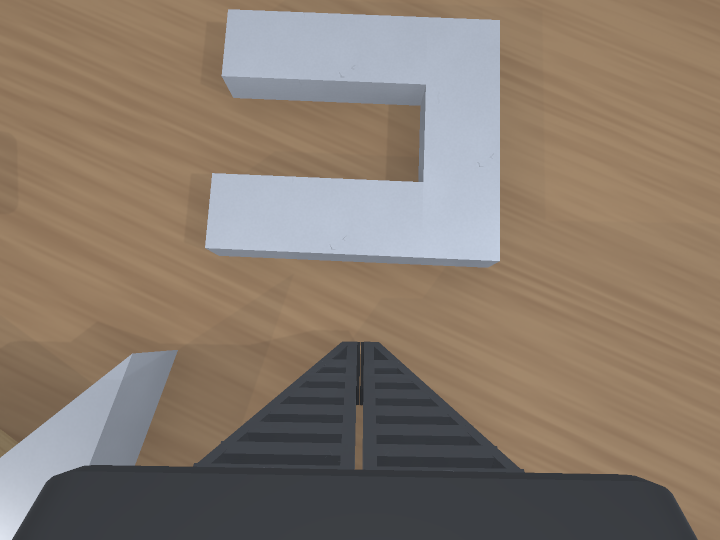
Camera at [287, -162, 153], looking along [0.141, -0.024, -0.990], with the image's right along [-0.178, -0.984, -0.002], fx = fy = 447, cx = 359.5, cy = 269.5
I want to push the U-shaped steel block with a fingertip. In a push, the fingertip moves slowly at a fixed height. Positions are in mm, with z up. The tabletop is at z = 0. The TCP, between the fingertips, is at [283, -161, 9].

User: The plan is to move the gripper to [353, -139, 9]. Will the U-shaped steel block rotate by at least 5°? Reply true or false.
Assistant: true
